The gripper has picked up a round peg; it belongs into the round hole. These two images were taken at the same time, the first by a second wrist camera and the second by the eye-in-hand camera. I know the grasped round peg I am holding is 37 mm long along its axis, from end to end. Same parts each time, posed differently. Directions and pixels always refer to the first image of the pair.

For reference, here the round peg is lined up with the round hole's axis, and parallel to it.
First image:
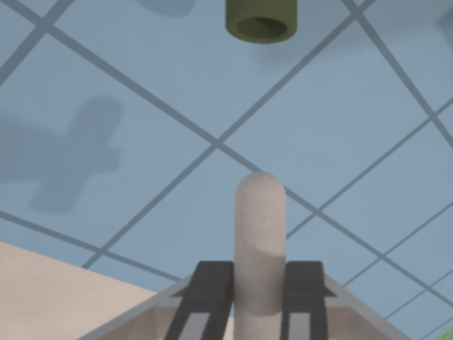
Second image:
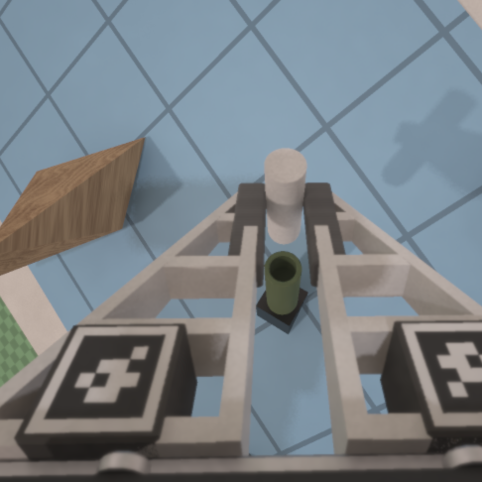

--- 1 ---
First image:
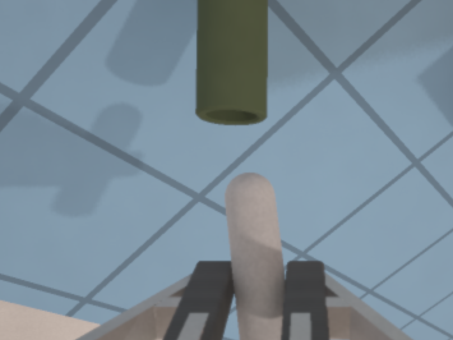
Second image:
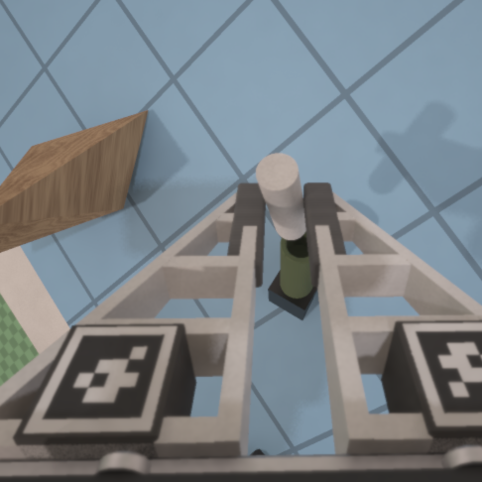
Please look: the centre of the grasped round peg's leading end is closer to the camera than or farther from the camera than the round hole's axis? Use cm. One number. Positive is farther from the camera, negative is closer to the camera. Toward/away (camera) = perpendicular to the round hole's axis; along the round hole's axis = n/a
-0.08
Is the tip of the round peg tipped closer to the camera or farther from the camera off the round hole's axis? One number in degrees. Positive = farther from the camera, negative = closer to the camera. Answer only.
6
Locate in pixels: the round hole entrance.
[231, 117]
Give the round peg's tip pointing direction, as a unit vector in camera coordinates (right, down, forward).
[-0.13, -0.98, 0.16]

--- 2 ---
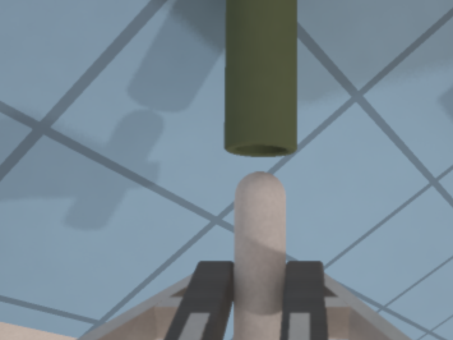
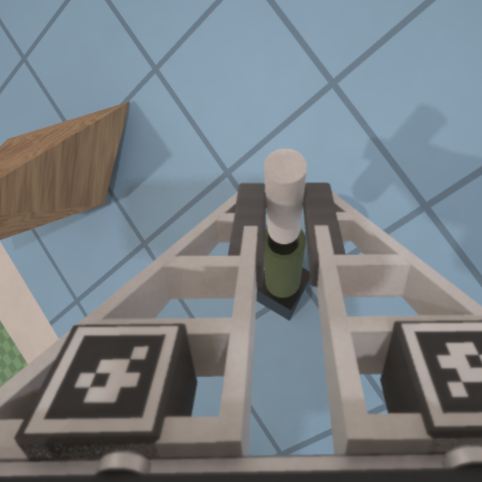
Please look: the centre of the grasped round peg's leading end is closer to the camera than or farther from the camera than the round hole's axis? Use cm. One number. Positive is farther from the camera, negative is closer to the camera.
-0.01
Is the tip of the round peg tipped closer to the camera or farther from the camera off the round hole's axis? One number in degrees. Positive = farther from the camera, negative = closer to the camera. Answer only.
0
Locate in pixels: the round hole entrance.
[260, 151]
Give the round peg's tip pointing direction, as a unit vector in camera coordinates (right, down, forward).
[0.00, -1.00, 0.08]

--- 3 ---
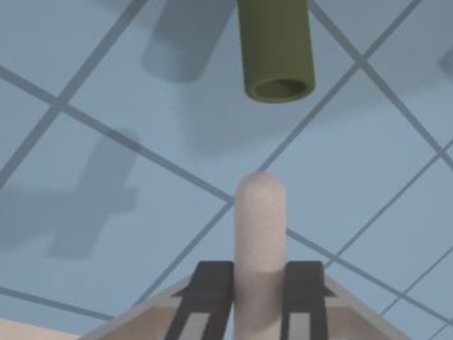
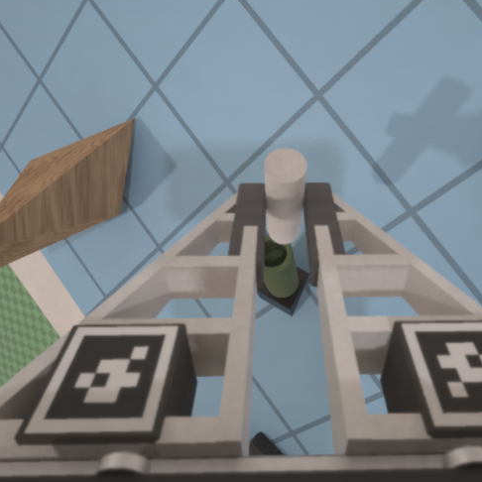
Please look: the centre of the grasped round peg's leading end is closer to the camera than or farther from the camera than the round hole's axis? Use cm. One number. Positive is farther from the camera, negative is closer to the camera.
0.03
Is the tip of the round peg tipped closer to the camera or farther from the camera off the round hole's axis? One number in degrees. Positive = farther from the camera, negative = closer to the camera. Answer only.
-5
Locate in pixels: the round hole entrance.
[280, 91]
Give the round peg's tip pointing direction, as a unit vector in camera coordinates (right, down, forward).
[0.00, -1.00, 0.07]

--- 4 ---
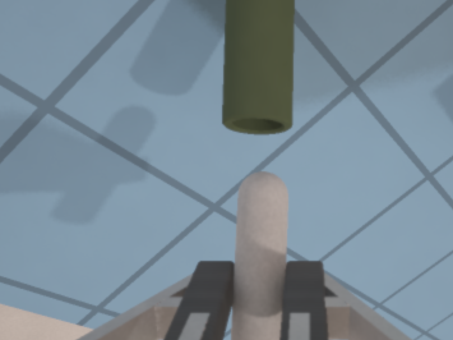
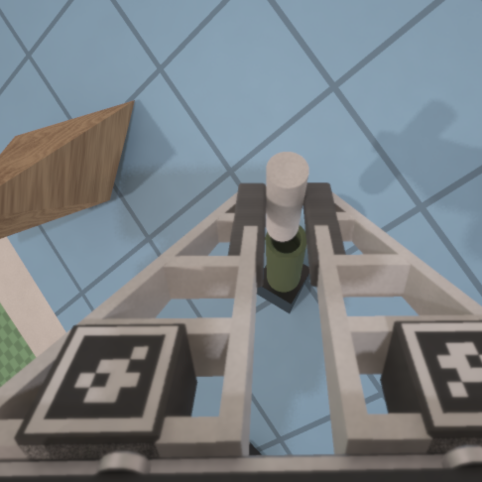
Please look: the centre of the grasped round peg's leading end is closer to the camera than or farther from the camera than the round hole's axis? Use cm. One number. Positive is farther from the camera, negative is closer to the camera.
-0.19
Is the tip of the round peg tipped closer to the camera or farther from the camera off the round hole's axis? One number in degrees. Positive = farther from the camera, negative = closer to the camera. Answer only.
2
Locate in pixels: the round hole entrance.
[257, 126]
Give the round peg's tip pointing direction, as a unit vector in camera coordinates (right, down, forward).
[0.03, -0.99, 0.14]
